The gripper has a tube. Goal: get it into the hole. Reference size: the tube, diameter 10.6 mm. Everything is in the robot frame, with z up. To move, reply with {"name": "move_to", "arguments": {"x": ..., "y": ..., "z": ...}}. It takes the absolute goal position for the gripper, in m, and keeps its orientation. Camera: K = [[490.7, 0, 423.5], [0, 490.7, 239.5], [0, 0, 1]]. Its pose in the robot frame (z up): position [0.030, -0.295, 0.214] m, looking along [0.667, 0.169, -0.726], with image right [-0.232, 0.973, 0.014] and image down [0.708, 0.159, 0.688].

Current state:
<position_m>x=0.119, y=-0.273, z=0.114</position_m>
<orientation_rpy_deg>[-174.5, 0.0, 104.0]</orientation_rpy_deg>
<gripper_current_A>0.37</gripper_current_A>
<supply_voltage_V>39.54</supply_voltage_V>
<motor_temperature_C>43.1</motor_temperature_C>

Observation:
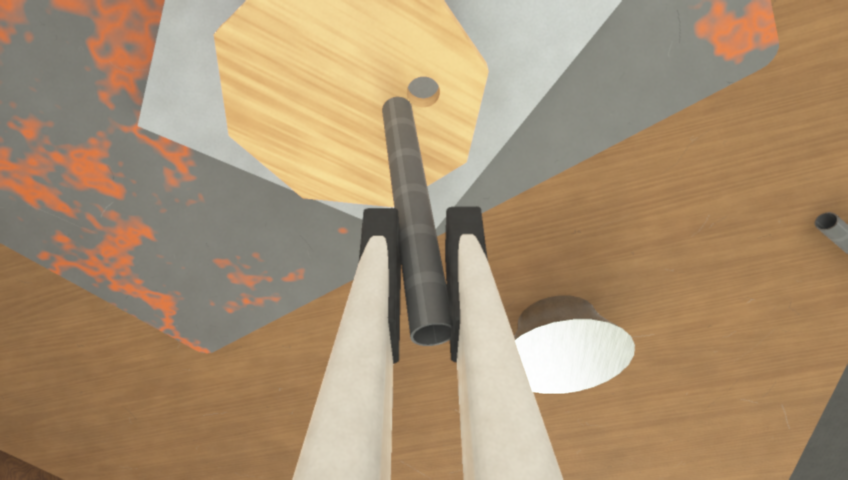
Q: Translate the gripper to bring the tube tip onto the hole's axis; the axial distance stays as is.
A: {"name": "move_to", "arguments": {"x": 0.112, "y": -0.265, "z": 0.114}}

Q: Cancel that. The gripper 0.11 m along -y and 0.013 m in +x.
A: {"name": "move_to", "arguments": {"x": 0.132, "y": -0.383, "z": 0.114}}
